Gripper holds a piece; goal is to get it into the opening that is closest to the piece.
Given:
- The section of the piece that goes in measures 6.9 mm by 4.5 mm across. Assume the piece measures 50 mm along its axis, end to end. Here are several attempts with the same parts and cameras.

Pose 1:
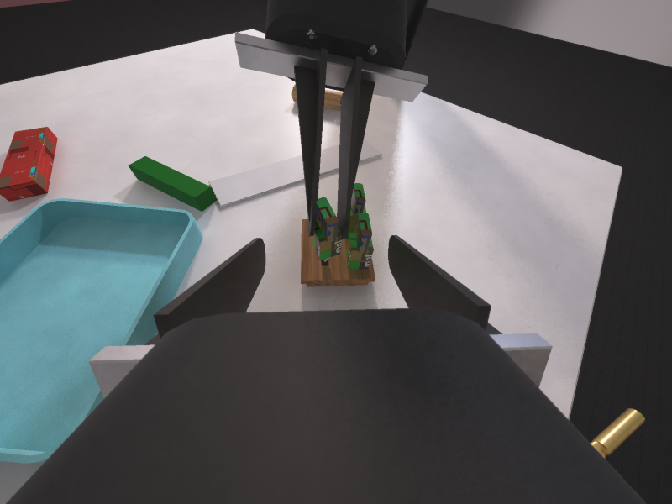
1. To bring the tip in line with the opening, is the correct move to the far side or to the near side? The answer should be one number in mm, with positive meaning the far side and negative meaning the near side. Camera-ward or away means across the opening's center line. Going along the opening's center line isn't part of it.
-1.2
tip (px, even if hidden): (325, 257)
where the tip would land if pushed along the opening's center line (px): (325, 259)

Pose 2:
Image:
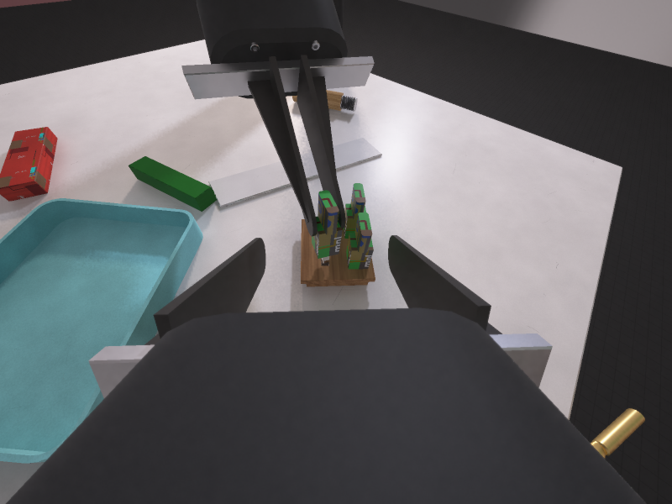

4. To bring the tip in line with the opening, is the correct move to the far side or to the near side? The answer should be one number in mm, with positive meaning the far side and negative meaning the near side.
+1.5
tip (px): (324, 259)
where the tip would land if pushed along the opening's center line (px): (323, 262)

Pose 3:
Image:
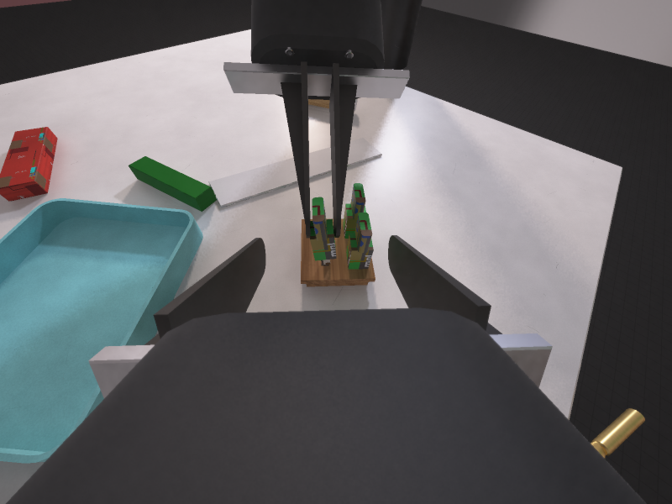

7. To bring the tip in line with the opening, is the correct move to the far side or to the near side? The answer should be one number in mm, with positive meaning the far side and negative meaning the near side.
-0.1
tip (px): (327, 260)
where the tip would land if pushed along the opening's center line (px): (327, 261)

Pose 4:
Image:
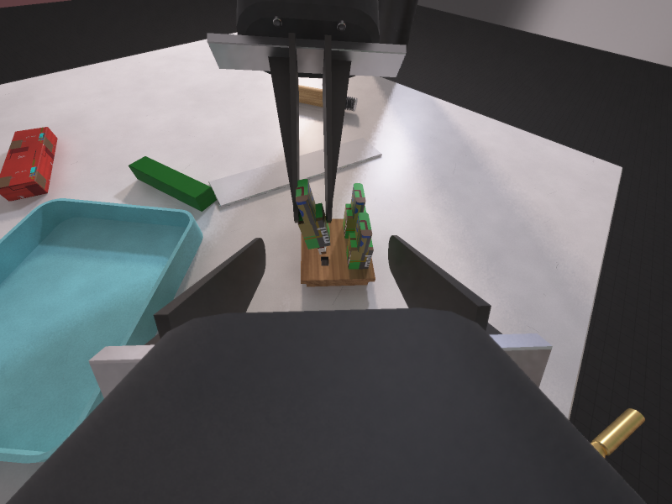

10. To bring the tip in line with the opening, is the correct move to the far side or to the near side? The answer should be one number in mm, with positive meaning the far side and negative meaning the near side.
-0.8
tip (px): (323, 250)
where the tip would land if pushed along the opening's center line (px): (322, 260)

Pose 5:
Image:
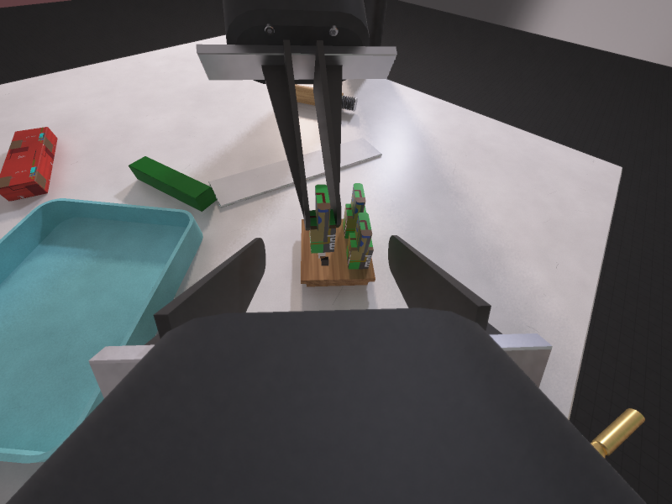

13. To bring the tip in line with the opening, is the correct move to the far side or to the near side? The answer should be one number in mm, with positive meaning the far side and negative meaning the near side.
+2.1
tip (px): (321, 254)
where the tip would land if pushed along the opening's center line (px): (321, 263)

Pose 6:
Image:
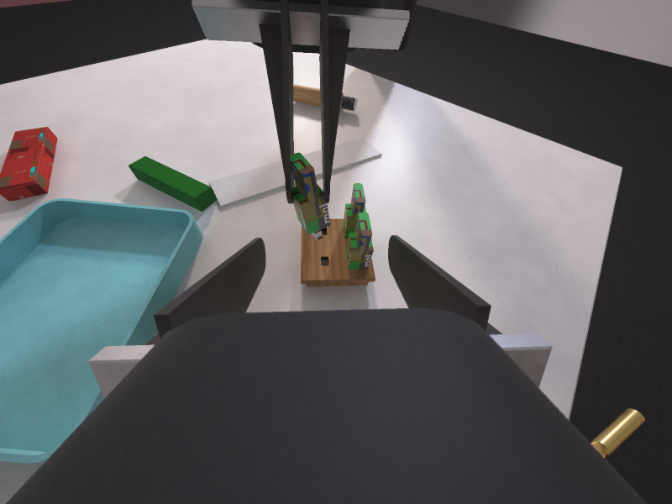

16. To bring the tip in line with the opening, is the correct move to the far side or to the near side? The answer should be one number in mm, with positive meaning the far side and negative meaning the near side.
+0.7
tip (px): (317, 236)
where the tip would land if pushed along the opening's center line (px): (317, 261)
